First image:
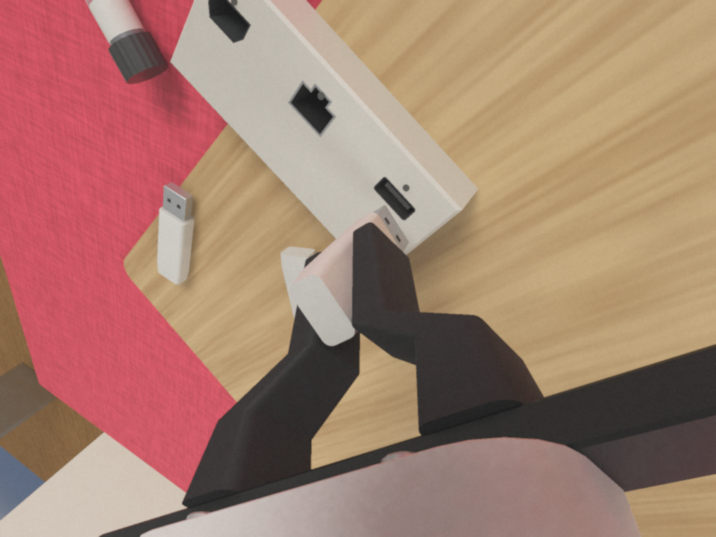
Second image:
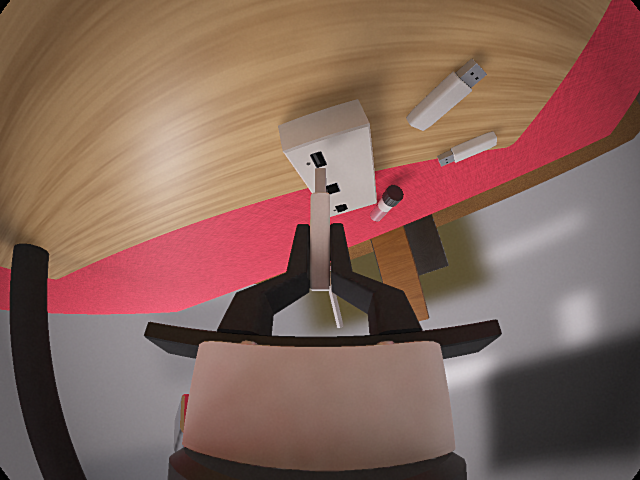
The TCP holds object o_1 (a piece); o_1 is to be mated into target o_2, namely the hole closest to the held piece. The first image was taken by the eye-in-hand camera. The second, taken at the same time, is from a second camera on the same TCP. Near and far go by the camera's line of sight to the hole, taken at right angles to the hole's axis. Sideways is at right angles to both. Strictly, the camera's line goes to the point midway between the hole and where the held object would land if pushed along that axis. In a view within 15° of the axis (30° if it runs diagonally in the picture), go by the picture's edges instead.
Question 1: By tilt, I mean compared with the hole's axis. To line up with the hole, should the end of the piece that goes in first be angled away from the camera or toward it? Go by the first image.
toward
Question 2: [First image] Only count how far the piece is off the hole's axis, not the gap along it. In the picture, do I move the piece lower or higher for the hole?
Move it higher in the picture.
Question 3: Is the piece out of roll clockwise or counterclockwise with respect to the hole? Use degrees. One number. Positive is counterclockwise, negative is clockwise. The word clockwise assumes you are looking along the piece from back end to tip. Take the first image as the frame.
-12
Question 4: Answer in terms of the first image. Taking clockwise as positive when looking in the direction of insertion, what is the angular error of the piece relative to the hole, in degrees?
12°
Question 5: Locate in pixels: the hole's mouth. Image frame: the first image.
[394, 198]
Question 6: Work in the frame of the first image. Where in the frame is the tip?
[390, 227]
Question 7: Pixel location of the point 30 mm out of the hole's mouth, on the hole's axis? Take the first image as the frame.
[343, 245]
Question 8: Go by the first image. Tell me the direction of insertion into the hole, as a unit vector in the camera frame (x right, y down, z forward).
[0.46, -0.47, 0.75]
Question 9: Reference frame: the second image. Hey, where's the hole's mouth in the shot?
[318, 160]
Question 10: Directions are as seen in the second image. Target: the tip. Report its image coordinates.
[321, 174]
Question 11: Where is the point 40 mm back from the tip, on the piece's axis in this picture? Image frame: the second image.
[320, 265]
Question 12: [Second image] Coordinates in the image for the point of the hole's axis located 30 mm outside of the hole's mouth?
[333, 216]
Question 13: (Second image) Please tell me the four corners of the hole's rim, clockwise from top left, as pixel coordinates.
[310, 154], [320, 151], [326, 164], [317, 167]
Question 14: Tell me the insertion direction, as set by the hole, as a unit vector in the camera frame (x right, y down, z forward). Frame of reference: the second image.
[-0.22, -0.94, 0.27]
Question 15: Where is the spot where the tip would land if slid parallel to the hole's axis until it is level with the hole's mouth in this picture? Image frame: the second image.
[315, 154]
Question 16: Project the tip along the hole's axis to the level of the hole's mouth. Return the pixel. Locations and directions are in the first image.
[406, 211]
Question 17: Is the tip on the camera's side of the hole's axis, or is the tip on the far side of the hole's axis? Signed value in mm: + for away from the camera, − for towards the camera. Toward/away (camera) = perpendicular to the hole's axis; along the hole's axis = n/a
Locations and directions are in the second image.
-5
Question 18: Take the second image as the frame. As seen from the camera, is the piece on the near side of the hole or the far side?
near
